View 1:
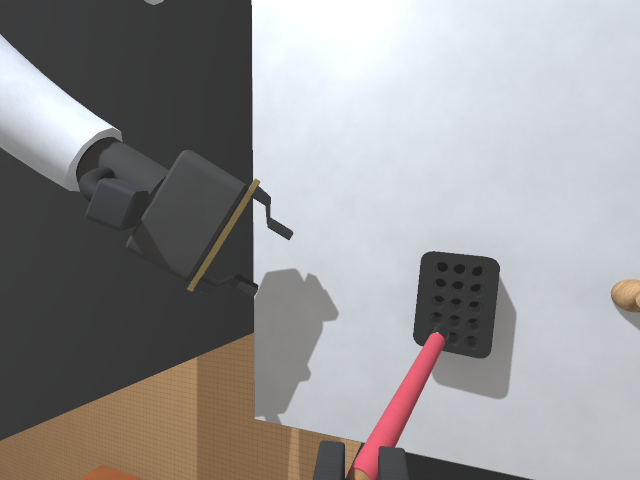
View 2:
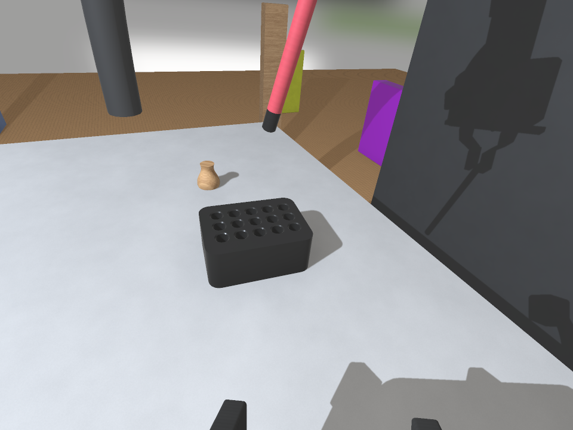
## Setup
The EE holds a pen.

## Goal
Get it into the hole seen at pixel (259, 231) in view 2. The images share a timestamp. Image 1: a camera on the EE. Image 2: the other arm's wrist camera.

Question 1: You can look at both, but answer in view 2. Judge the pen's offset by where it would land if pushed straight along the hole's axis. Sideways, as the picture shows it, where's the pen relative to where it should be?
Too far right
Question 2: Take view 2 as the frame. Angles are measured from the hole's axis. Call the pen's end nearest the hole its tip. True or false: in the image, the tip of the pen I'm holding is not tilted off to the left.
False
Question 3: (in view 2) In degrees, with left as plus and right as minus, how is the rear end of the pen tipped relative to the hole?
-14°
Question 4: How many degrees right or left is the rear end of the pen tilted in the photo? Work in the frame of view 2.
14° right.
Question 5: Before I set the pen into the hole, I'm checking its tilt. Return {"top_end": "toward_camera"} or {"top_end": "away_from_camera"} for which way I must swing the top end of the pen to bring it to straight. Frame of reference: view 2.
{"top_end": "away_from_camera"}
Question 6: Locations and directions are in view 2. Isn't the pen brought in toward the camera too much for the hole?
No
